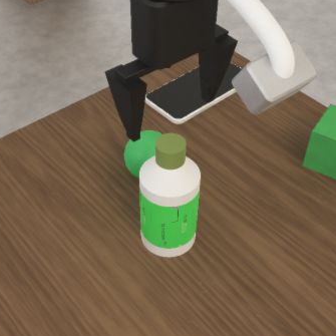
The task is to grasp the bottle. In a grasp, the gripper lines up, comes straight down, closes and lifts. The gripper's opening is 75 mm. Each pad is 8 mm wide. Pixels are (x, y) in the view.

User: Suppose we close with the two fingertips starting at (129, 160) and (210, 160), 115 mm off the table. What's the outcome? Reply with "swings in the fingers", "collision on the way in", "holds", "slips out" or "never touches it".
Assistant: holds
